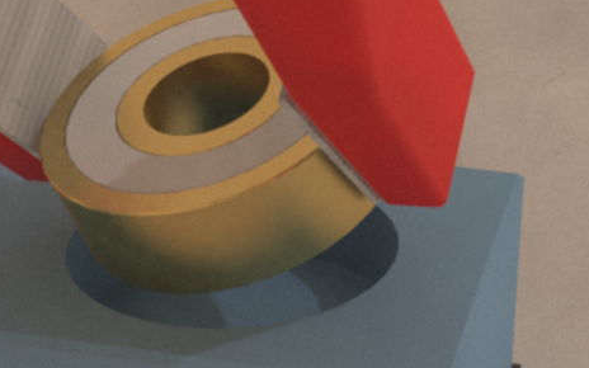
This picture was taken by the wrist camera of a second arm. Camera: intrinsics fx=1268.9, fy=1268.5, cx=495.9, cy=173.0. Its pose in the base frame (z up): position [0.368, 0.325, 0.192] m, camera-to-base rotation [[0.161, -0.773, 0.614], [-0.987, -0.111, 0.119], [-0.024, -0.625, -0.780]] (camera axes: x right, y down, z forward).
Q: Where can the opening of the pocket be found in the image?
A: [235, 241]
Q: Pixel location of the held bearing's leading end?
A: [241, 171]
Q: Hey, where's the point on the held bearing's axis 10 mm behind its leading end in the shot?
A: [216, 115]
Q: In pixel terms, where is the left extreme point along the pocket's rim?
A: [65, 249]
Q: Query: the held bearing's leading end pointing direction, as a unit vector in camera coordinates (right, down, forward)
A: [0.19, 0.73, 0.65]
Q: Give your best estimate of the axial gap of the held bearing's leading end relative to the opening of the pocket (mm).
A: 10.8 mm
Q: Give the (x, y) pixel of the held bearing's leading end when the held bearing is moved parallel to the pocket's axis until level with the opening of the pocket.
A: [244, 242]
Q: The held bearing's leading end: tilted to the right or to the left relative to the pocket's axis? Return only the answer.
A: right
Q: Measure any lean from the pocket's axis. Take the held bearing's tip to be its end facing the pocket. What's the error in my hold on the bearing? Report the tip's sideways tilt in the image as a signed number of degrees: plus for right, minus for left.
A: 17°
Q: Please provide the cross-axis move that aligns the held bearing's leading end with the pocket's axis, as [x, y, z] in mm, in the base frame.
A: [-0.1, 1.2, 0.0]
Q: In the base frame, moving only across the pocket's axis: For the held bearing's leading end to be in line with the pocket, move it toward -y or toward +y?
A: +y
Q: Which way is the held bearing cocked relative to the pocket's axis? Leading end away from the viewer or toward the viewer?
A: away
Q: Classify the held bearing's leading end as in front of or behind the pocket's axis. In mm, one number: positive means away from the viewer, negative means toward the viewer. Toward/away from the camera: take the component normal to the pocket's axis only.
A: -0.3
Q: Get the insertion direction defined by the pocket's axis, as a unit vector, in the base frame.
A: [-0.45, 0.00, -0.89]
